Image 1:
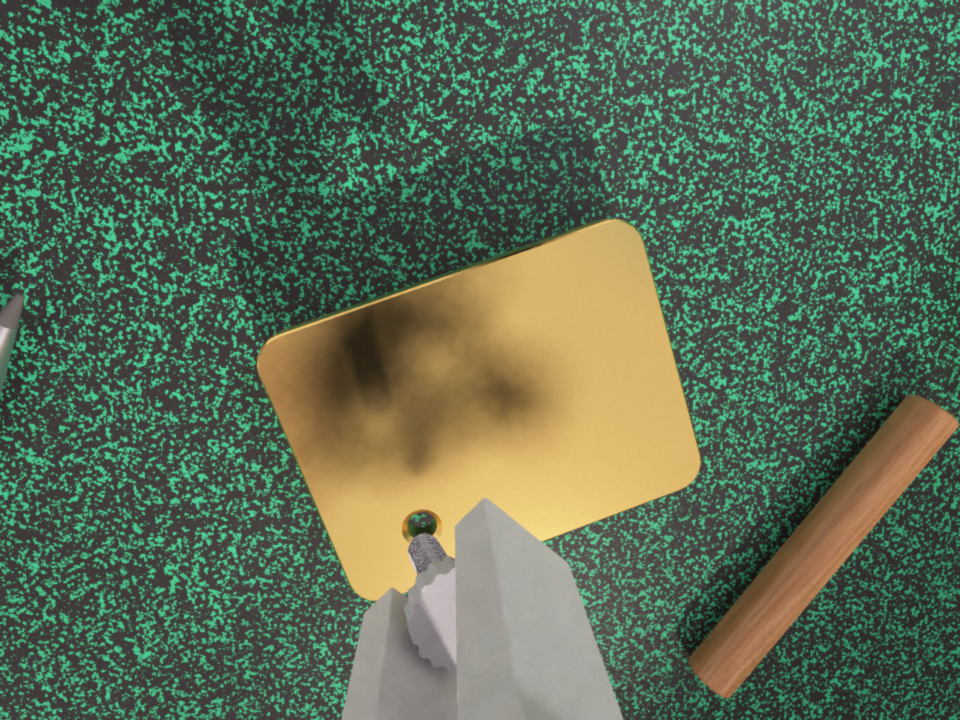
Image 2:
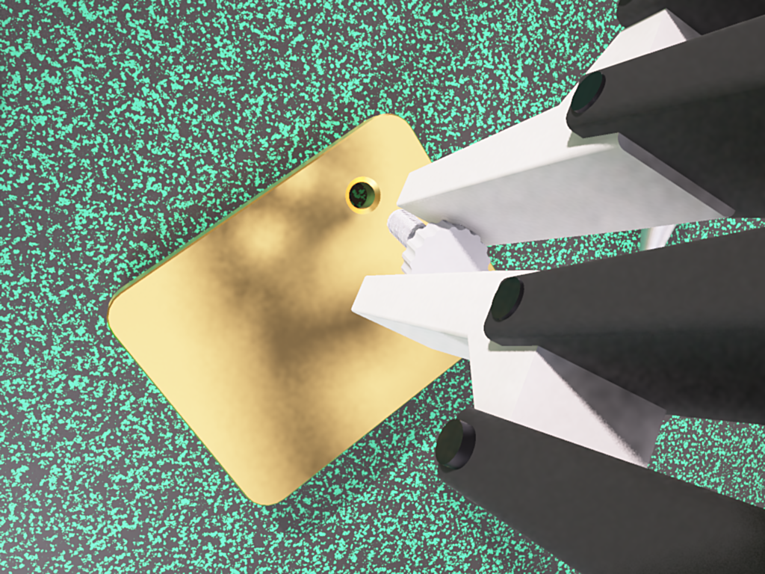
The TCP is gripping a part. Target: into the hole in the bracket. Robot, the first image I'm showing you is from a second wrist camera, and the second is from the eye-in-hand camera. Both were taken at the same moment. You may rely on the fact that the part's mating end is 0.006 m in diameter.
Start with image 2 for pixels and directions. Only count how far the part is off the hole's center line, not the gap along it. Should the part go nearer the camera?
Yes

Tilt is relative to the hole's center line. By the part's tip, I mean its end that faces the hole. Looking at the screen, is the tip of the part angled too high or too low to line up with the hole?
Too high

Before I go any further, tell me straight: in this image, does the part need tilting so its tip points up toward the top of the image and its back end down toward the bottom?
No

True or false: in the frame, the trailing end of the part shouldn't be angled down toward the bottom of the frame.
True

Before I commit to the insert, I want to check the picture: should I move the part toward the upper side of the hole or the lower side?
Move it toward the upper side in the picture.

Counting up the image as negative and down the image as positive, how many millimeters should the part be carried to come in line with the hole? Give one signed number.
-5 mm

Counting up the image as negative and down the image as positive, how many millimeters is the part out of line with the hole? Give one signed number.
+5 mm

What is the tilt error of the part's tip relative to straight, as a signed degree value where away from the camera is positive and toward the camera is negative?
+3°
